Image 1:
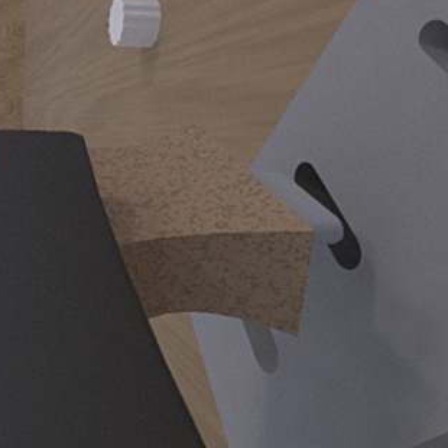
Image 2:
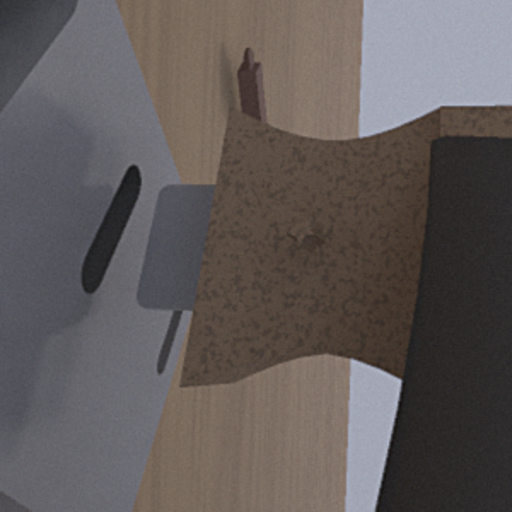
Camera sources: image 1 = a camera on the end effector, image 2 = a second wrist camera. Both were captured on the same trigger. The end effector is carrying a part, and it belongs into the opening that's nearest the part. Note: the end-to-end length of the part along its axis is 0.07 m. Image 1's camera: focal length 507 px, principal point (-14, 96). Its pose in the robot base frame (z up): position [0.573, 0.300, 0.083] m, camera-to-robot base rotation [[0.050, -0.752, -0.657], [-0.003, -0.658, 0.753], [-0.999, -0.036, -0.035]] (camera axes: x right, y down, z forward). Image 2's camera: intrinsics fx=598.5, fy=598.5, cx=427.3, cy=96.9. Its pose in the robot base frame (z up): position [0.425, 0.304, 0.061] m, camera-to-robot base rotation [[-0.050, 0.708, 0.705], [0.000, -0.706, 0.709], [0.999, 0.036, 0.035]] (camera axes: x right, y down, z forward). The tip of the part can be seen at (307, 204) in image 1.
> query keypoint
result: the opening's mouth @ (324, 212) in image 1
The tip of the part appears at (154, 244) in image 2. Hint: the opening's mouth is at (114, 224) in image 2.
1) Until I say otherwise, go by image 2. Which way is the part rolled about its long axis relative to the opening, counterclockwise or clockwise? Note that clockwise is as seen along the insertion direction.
counterclockwise
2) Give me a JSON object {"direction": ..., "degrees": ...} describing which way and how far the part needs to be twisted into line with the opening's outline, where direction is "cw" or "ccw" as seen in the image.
{"direction": "cw", "degrees": 23}
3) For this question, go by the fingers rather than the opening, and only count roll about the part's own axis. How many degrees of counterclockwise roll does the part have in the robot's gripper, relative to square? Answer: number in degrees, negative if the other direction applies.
24
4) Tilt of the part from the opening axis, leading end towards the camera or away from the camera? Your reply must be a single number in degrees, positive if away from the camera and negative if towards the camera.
8
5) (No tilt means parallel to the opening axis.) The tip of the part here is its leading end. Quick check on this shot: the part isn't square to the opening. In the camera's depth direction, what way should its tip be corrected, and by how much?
Toward the camera, 8°
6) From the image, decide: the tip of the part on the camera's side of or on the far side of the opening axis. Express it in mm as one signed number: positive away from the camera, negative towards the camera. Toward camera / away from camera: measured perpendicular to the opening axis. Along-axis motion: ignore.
2.4
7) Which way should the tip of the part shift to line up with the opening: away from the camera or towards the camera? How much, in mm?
towards, 2.4 mm
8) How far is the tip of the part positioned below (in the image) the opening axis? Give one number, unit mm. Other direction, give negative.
2.6
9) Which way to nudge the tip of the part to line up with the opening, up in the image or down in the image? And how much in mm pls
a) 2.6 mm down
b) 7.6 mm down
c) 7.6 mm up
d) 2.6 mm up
d
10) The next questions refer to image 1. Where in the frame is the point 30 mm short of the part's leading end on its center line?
(132, 220)
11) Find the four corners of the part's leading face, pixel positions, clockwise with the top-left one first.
(279, 170), (344, 223), (340, 244), (277, 188)
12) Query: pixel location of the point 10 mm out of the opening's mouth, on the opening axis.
(269, 210)
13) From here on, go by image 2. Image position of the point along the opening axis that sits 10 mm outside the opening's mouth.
(183, 226)
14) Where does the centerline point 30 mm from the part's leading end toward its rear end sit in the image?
(352, 248)
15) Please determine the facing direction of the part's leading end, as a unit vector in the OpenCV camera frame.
[-1.00, 0.00, 0.09]
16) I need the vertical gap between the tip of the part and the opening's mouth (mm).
5.2 mm
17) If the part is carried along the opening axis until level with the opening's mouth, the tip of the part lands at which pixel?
(118, 243)
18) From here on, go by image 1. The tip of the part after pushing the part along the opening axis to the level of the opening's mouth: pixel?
(337, 205)
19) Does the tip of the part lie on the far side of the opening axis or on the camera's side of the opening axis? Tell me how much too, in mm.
camera's side, 3.3 mm
